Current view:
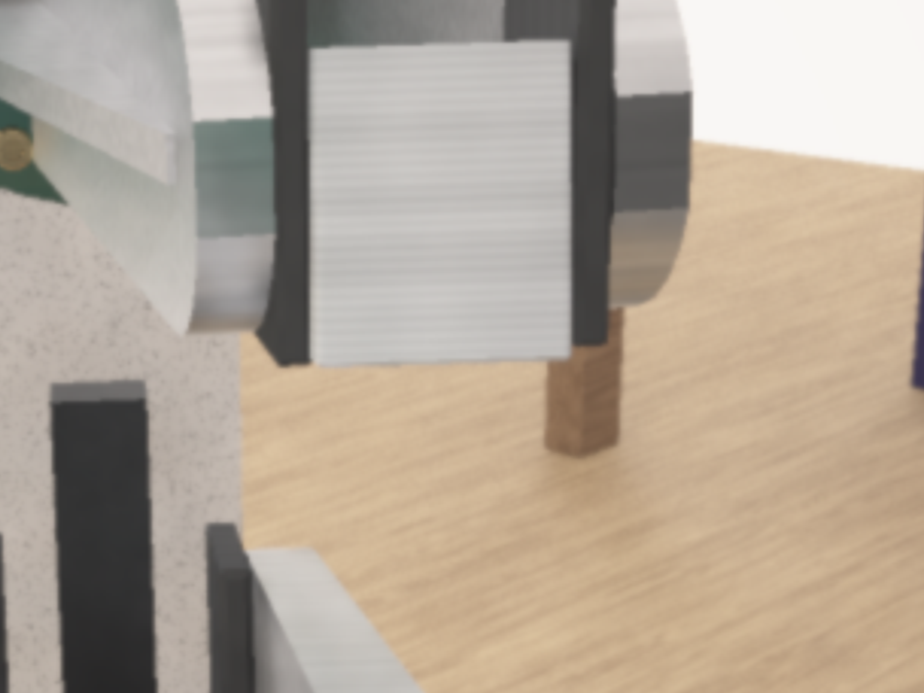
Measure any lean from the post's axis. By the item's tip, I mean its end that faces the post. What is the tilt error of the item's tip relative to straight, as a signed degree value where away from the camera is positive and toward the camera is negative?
-6°
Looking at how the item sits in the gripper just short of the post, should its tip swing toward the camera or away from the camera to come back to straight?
Its tip should swing 6° away from the camera.
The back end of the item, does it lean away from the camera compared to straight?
Yes
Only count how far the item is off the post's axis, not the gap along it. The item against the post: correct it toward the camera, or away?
away
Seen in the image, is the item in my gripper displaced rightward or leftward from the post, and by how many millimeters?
Rightward, 19.6 mm
